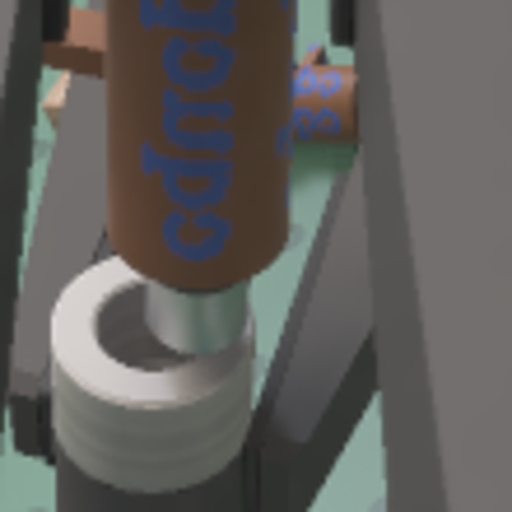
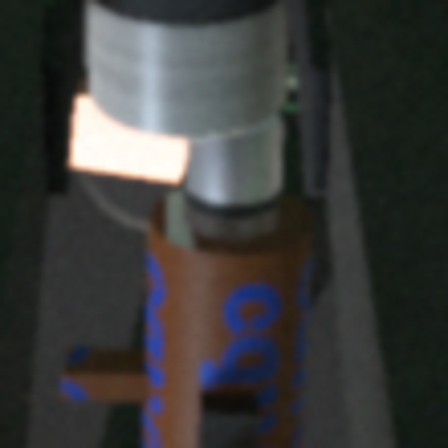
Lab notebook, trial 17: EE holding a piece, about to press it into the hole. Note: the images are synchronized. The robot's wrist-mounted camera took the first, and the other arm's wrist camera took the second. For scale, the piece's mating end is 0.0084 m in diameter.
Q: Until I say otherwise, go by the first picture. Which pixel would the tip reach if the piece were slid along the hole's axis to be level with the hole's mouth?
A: [197, 341]
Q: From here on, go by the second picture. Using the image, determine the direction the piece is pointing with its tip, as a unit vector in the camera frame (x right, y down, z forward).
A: [0.03, -0.96, -0.30]
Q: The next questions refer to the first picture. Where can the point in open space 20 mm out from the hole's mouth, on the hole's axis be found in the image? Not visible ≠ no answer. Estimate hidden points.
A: [153, 142]
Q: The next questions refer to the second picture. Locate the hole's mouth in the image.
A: [188, 95]
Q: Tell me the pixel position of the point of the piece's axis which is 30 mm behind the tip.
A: [224, 423]
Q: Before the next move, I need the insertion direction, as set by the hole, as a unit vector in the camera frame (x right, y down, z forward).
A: [0.00, -0.93, -0.38]
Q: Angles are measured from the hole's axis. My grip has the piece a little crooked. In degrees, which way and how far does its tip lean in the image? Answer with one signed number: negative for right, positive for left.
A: -1.7°
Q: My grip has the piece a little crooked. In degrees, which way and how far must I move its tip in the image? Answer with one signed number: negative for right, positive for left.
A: 1.7°
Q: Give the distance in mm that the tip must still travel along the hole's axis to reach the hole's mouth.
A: 3 mm
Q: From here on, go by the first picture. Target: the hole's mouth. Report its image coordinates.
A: [153, 323]
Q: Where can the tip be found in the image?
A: [197, 318]
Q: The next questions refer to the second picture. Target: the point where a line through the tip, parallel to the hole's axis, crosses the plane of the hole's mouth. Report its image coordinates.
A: [234, 91]
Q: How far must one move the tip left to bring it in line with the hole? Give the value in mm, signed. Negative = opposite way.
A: +4
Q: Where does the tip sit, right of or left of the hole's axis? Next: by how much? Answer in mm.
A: Right, 4 mm
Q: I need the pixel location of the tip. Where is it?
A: [234, 118]
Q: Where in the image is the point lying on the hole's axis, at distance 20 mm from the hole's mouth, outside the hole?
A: [189, 294]
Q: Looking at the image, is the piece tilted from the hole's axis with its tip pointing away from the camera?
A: Yes
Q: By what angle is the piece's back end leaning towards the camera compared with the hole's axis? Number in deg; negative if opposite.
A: +5.0
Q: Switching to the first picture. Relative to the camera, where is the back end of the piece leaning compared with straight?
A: Away from the camera
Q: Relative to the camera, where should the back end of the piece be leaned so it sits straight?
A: Toward the camera
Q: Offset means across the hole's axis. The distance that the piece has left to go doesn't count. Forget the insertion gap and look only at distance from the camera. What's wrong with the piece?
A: Too close to the camera.
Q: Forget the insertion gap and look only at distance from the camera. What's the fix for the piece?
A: Move it away from the camera.
